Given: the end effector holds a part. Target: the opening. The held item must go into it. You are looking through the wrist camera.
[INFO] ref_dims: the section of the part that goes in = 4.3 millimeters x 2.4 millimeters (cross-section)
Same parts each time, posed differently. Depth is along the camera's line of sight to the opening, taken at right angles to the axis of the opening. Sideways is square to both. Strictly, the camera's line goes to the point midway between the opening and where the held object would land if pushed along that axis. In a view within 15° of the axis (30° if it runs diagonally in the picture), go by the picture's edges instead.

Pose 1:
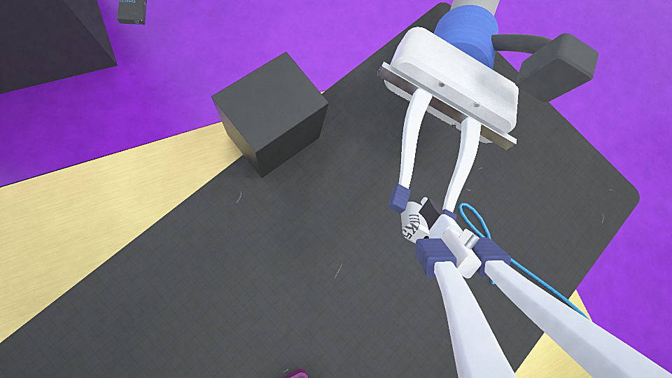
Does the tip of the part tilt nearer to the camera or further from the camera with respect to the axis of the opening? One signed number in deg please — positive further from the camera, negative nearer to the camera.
8
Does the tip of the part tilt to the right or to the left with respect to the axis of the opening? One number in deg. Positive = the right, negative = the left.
-8
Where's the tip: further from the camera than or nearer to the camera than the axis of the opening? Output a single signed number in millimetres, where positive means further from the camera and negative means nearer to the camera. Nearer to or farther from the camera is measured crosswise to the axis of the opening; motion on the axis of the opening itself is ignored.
-35
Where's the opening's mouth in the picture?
(425, 238)
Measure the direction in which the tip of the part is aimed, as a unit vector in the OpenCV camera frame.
[0.03, -0.31, 0.95]

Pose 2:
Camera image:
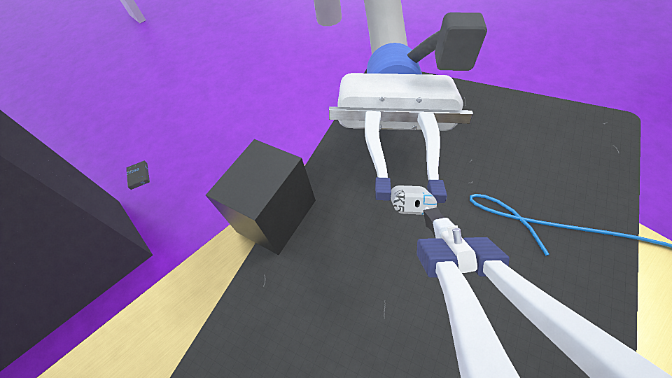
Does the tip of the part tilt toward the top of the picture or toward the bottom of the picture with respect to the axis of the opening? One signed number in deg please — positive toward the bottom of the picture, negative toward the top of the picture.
0
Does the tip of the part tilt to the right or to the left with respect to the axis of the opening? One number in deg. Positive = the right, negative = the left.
0
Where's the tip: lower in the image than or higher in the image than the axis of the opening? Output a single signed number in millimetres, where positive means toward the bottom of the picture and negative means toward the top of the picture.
-3
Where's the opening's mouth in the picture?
(417, 203)
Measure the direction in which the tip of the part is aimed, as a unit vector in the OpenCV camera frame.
[0.07, -0.19, 0.98]

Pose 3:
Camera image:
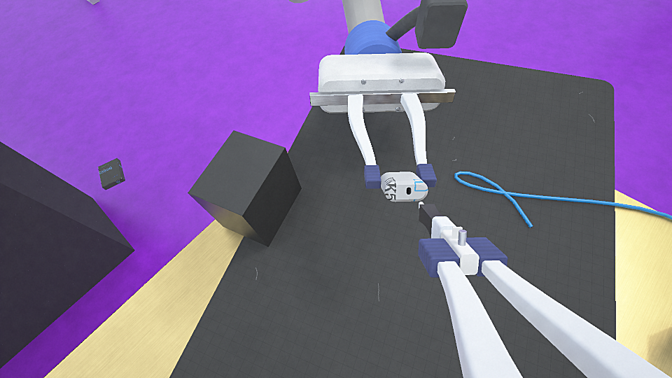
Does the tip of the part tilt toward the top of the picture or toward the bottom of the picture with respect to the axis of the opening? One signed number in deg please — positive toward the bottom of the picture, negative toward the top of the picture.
0
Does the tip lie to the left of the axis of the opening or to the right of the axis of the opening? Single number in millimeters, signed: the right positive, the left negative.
0
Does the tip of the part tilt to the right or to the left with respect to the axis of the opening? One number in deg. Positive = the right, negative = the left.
0
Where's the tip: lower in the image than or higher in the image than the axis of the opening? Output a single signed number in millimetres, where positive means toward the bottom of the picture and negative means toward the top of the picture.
0
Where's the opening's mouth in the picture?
(408, 190)
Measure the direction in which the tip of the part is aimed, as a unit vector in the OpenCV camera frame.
[0.00, -0.26, 0.97]

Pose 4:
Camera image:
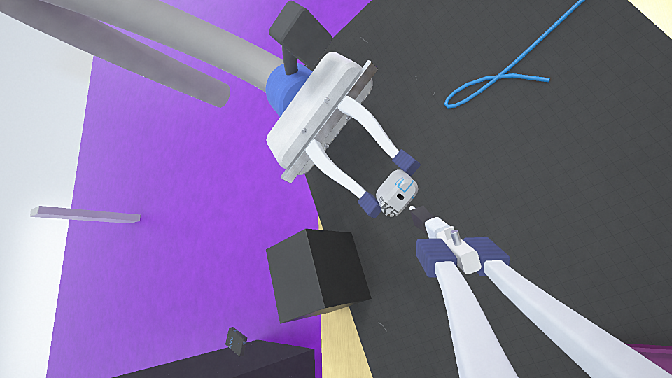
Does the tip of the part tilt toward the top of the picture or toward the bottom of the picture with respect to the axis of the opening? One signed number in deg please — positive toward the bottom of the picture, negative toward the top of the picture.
2
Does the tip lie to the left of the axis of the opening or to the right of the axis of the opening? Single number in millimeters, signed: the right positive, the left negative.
2
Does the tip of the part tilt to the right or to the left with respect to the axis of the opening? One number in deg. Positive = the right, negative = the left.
-4
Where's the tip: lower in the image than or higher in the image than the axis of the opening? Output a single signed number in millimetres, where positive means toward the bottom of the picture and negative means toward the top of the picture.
1
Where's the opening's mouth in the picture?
(400, 196)
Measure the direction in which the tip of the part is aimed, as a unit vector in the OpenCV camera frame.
[-0.08, -0.21, 0.97]

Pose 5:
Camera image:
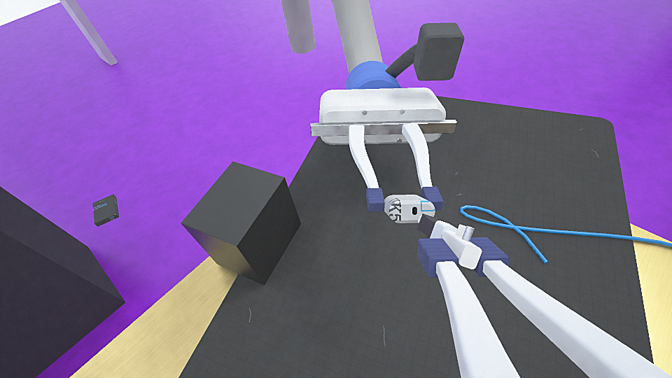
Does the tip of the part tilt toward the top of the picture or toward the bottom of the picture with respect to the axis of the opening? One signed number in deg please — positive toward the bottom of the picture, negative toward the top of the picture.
0
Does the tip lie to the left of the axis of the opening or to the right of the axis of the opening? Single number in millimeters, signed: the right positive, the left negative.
0
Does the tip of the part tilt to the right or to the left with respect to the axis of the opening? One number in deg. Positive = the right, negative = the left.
0
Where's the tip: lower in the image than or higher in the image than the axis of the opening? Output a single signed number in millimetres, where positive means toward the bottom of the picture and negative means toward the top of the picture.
2
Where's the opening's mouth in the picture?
(414, 210)
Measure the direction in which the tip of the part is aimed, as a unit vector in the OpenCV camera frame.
[0.00, -0.10, 1.00]

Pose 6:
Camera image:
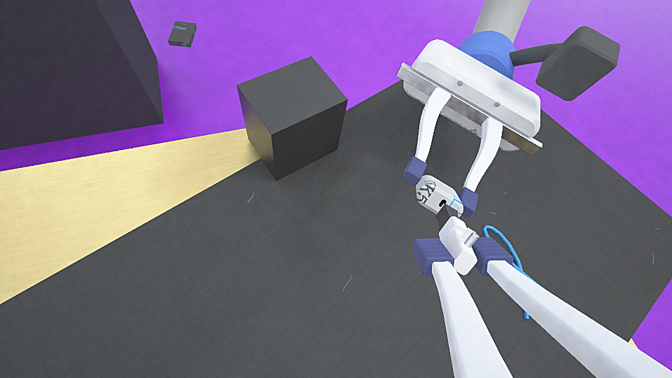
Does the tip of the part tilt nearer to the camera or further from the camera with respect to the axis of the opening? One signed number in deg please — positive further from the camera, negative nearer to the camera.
0
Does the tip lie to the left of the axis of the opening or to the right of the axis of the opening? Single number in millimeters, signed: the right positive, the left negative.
0
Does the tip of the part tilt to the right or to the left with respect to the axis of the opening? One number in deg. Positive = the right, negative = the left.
0
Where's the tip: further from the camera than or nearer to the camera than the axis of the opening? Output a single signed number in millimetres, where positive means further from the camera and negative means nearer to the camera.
0
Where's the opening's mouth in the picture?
(442, 203)
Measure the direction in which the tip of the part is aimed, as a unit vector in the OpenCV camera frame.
[0.21, -0.23, 0.95]

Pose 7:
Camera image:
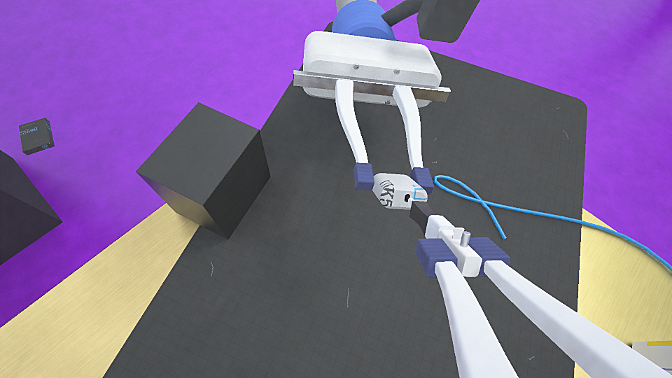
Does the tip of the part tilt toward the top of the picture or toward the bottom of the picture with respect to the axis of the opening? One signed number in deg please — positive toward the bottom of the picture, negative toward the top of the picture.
0
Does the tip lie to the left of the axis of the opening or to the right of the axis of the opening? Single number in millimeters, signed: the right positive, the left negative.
0
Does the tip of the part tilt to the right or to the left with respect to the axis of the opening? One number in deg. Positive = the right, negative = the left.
0
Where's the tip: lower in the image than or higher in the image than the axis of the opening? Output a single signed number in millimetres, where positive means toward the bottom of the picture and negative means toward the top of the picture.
0
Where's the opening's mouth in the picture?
(407, 198)
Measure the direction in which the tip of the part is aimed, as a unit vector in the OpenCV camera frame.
[-0.11, -0.30, 0.95]
